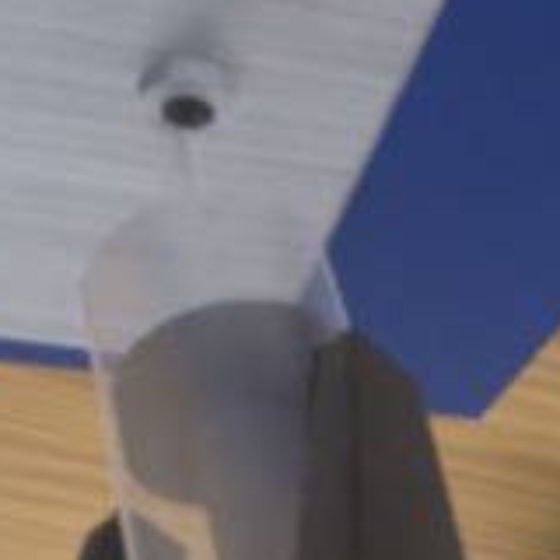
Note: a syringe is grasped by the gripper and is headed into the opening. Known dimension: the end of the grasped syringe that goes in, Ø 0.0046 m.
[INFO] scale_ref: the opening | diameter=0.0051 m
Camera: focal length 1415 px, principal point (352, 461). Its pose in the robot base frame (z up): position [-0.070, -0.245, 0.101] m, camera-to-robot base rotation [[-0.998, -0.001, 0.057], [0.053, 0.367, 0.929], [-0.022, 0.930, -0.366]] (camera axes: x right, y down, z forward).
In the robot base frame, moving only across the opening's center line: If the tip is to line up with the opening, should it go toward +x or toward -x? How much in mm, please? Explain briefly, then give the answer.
Move to the right ≈ 1.5 mm, along [-0.98, 0.21, 0.00]
Move away from the viewer ≈ -3.2 mm, along [0.21, 0.98, 0.00]
x: 1.5 × -0.98 + -3.2 × 0.21 = -2.1 mm
Answer: 2.1 mm -x

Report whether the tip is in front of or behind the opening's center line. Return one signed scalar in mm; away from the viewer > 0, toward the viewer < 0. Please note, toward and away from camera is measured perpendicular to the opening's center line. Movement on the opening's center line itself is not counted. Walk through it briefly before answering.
Tip at (169, 141), opening at (188, 112)
Gap along the axis ≈ 1.2 mm
Pushed straight in, it lands at (170, 131)
Its miss has a component of 20.1 px away from the viewer
Scale that way ≈ 6.3 px/mm
Offset = 20.1 / 6.3 = 3.2 mm
Answer: 3.2

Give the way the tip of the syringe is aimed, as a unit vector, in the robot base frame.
[0.27, 0.21, -0.94]

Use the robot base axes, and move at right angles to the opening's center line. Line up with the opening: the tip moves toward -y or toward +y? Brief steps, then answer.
Move to the right ≈ 1.5 mm, along [-0.98, 0.21, 0.00]
Move away from the viewer ≈ -3.2 mm, along [0.21, 0.98, 0.00]
y: 1.5 × 0.21 + -3.2 × 0.98 = -2.8 mm
Answer: -y

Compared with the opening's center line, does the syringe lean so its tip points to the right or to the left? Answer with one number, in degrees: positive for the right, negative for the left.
-13

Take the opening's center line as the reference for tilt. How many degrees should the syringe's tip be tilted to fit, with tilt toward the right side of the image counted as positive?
13°

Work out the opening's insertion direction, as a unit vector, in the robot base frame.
[0.00, 0.00, -1.00]

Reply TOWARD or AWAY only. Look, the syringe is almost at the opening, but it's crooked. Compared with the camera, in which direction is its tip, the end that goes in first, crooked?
AWAY

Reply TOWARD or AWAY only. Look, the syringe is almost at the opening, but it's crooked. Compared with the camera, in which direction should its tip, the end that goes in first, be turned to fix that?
TOWARD

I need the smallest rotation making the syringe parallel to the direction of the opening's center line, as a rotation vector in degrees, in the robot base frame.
[-12, 16, 0]
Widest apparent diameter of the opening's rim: 56 px
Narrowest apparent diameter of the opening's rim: 33 px
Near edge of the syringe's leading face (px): (169, 126)
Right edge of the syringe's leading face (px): (189, 140)
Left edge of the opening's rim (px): (159, 109)
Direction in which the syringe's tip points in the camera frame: [-0.24, -0.80, 0.56]
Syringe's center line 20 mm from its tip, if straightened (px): (153, 334)
